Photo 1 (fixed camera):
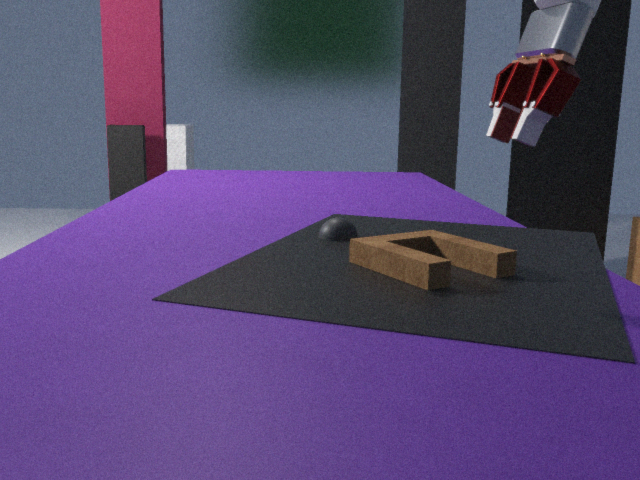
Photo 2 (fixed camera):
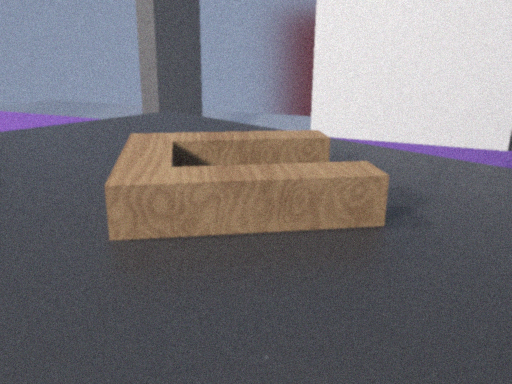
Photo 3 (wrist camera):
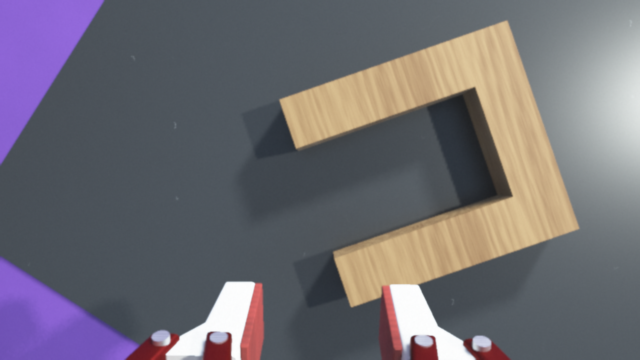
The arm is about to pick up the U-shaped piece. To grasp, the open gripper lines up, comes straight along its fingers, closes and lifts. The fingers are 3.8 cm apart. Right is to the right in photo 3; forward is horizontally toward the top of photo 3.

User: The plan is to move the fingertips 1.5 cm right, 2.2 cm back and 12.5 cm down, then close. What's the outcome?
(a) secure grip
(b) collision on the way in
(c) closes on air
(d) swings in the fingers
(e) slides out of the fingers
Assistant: b

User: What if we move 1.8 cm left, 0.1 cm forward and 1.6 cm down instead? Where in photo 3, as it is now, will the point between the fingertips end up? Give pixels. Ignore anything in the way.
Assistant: (271, 297)

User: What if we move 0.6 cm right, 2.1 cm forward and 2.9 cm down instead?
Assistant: (337, 237)

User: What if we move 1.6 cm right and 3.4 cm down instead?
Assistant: (363, 289)

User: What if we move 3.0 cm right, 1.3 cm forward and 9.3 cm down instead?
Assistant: (382, 237)

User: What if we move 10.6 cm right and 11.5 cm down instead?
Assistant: (517, 257)
